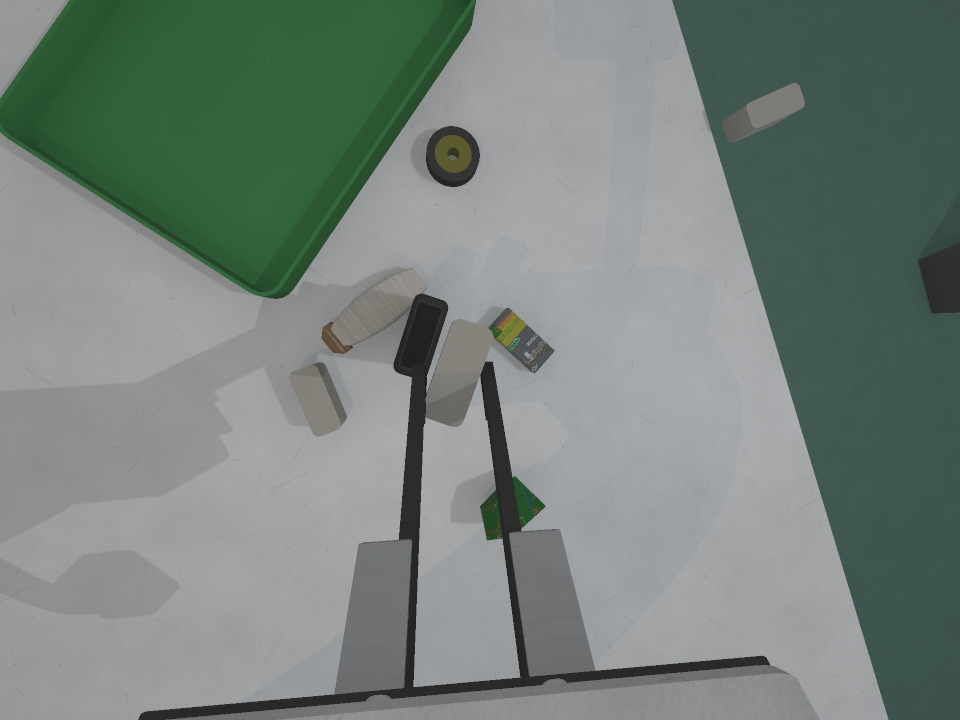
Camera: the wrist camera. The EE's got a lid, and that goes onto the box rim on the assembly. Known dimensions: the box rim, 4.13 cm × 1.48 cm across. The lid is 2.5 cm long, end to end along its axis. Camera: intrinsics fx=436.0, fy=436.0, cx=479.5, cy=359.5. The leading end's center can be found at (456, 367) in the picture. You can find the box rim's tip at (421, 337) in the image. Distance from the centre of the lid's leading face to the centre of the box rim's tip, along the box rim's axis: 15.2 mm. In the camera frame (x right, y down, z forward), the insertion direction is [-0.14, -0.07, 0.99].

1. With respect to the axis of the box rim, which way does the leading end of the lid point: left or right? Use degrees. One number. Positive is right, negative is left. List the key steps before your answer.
Leading end at (456, 367)
20 mm back along its center line: (457, 372)
If it were straight, that would be at (460, 371)
The difference has a component of 2.9 px left
At about 2.27 px/mm, that's 2.9 / 2.27 = 1.3 mm
Its back end leans asin(1.3 / 20) = 4° that way, so its leading end points right
So: 4
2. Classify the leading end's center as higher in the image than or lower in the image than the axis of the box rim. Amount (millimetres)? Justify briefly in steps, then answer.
Leading end at (456, 367), box rim at (421, 337)
Gap along the axis ≈ 15.2 mm
Pushed straight on, it lands at (453, 365)
Its miss has a component of 27.9 px down in the image
Scale that way ≈ 1.94 px/mm
Offset = 27.9 / 1.94 = 14.4 mm
So: lower, 14.4 mm
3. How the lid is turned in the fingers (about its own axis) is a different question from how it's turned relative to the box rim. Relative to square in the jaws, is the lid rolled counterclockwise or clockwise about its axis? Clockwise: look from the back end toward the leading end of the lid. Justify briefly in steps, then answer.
Across its leading end, its midline runs from (438, 361) to (474, 373)
Square in the fingers, that would run from (436, 368) to (475, 366)
So it's rolled about 22° clockwise
So: clockwise
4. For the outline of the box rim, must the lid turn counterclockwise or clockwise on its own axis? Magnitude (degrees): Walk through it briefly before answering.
Across its leading end, its midline runs from (438, 361) to (474, 373)
Matched to the box rim, that would run from (437, 361) to (474, 373)
So it's rolled about 2° clockwise
So: counterclockwise, 2 degrees
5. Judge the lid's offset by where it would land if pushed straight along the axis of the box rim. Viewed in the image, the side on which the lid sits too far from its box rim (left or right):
Right
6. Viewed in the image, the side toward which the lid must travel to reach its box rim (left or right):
Left
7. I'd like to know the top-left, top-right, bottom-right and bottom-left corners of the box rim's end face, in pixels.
(419, 294), (447, 303), (422, 380), (394, 371)
